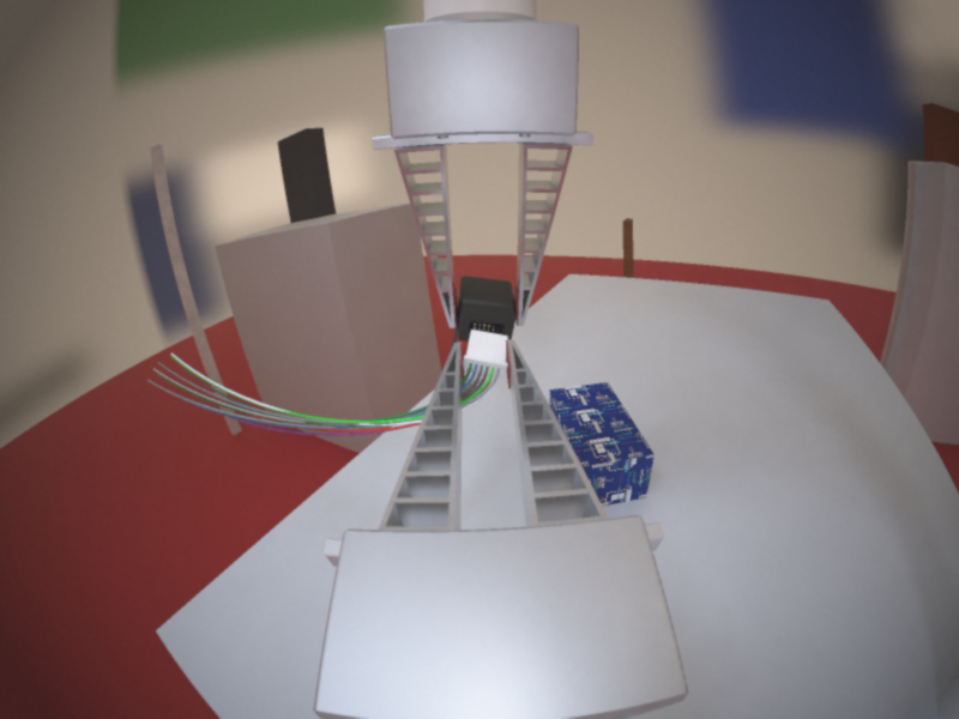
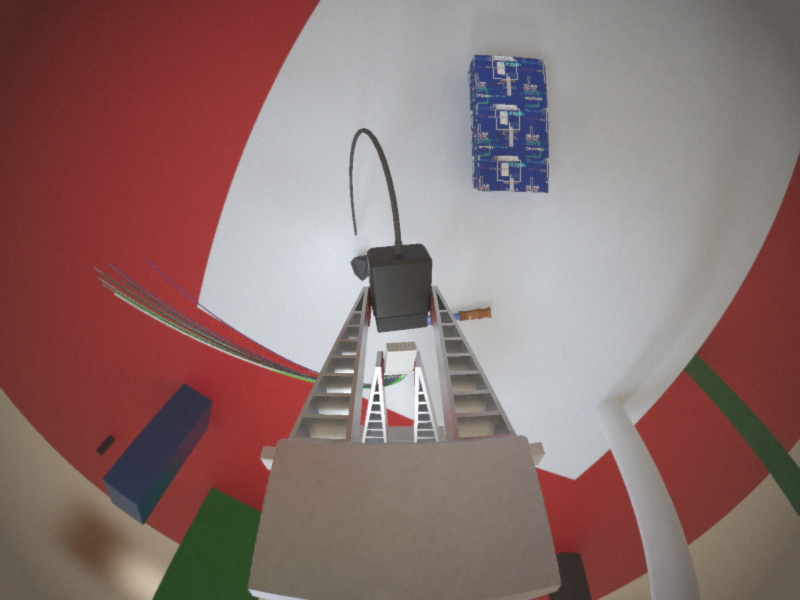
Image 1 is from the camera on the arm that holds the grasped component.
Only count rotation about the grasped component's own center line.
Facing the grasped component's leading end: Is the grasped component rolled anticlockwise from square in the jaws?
yes
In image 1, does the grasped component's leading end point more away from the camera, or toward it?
away
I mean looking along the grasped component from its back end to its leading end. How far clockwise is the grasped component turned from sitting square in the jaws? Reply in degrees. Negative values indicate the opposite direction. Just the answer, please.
11
